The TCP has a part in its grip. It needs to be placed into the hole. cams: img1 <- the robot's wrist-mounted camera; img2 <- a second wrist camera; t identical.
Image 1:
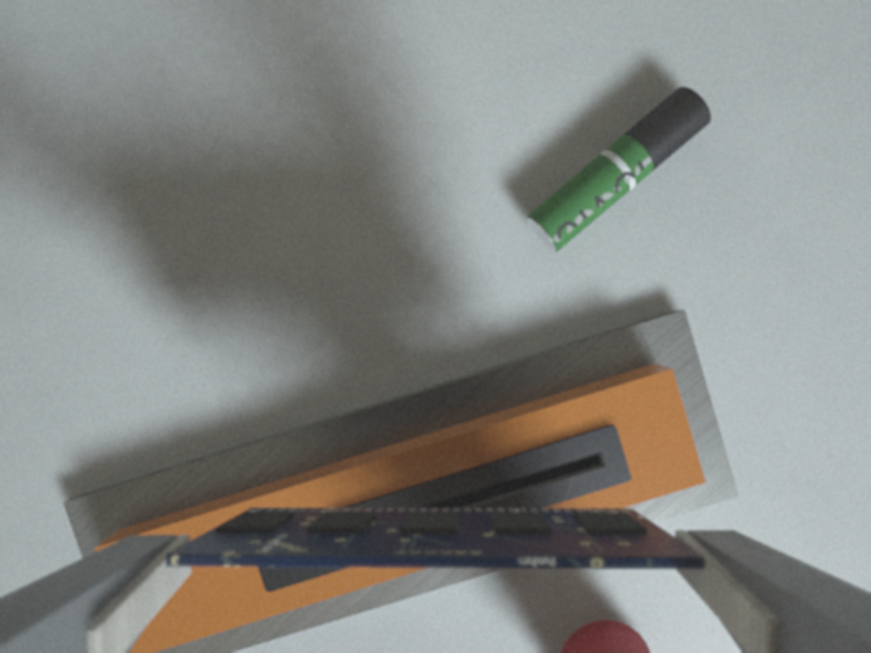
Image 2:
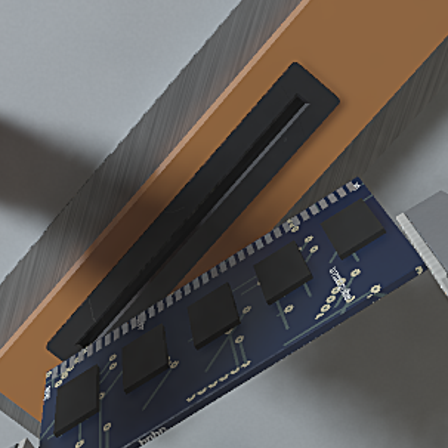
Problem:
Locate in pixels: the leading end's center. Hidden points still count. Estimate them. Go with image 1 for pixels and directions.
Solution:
[439, 512]

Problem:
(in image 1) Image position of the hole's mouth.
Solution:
[440, 509]

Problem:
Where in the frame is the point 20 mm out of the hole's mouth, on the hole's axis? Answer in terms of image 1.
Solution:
[441, 546]

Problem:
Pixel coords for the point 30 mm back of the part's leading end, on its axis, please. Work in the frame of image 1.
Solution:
[432, 551]

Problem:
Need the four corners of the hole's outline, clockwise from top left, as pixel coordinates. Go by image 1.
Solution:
[282, 552], [595, 455], [598, 465], [285, 562]

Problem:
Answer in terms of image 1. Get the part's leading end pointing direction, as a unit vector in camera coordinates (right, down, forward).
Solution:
[0.04, 0.10, 0.99]

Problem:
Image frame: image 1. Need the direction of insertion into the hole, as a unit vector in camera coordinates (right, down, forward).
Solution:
[-0.01, -0.06, 1.00]

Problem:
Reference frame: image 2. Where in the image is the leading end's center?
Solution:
[202, 278]

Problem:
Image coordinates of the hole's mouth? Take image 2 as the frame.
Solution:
[188, 228]

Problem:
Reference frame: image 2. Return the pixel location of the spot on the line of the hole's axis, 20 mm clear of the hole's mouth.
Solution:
[185, 261]

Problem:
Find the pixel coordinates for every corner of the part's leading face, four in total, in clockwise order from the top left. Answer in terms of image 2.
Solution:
[52, 367], [351, 179], [355, 186], [57, 373]

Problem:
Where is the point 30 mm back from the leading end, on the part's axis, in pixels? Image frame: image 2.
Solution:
[223, 367]

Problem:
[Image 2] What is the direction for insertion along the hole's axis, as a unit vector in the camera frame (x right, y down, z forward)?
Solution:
[0.00, -0.21, 0.98]

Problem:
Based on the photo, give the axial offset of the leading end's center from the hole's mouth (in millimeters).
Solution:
17 mm

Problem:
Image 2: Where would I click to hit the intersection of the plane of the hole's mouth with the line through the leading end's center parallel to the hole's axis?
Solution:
[203, 248]

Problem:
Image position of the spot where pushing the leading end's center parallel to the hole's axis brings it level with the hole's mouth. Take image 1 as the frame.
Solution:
[438, 484]

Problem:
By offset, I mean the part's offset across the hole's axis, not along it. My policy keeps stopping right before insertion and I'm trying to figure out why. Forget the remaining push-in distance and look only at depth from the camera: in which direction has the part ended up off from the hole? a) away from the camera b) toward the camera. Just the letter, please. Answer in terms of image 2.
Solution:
a

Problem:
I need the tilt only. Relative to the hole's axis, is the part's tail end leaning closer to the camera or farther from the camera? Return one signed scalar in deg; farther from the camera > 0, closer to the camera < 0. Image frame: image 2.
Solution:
6

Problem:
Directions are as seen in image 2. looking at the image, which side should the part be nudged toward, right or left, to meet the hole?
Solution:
left

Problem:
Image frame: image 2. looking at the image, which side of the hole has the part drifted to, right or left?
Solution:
right

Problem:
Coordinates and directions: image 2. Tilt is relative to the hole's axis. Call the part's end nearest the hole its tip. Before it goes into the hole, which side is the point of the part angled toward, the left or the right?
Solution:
It's angled toward the left.

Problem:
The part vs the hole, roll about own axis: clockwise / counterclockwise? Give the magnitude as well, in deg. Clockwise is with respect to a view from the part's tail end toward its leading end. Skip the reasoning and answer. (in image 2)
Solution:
clockwise, 17°

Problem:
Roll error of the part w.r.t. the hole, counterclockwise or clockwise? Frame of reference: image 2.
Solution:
clockwise
